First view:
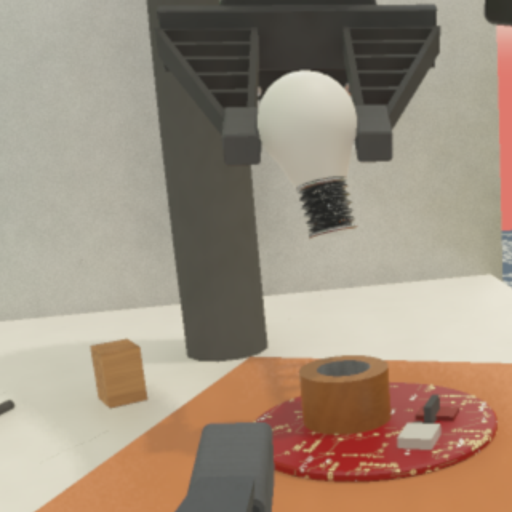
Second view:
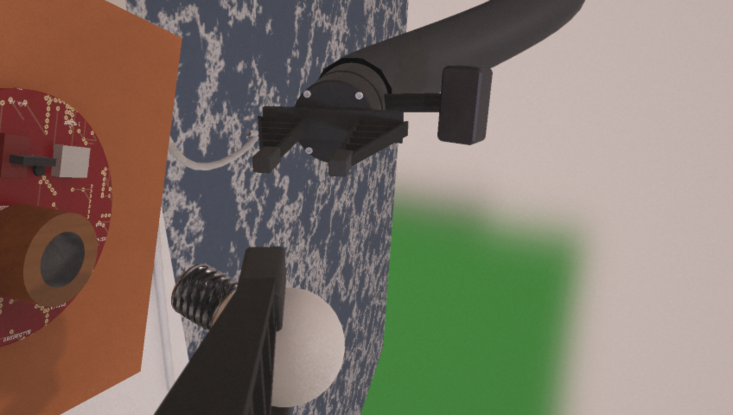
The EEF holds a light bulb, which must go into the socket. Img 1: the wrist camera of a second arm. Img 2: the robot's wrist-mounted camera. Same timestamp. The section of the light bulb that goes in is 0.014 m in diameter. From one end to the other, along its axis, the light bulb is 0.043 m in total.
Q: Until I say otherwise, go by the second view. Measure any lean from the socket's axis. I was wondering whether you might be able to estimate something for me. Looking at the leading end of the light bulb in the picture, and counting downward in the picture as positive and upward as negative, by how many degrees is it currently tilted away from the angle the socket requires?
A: -16°
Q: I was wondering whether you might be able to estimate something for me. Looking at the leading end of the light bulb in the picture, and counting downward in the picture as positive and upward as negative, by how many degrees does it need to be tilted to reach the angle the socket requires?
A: +16°
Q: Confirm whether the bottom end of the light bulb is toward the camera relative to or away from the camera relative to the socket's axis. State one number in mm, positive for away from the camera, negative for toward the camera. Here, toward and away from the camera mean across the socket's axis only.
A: -0.1
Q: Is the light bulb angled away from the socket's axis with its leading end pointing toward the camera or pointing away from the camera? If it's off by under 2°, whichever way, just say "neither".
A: Away
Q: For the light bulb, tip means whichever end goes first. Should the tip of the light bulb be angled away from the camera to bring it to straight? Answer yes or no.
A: no
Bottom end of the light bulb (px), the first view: [333, 234]
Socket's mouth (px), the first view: [343, 368]
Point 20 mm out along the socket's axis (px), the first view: [338, 298]
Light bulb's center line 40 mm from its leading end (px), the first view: [298, 86]
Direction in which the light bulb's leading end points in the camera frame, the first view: [0.22, 0.97, 0.05]
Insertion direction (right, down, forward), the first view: [0.05, 0.95, 0.30]
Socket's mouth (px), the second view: [63, 259]
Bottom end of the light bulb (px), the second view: [191, 287]
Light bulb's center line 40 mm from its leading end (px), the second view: [322, 367]
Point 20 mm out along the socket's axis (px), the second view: [129, 273]
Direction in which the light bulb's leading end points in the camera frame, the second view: [-0.84, -0.39, 0.37]
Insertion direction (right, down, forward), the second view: [-0.96, -0.16, 0.21]
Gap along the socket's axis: 37.6 mm
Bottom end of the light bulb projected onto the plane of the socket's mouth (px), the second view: [63, 259]
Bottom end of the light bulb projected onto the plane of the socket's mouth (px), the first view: [343, 367]
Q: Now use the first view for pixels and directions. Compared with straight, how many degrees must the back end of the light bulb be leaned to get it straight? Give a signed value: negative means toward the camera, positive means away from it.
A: -15°
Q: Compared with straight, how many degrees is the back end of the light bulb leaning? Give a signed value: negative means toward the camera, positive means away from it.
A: +15°
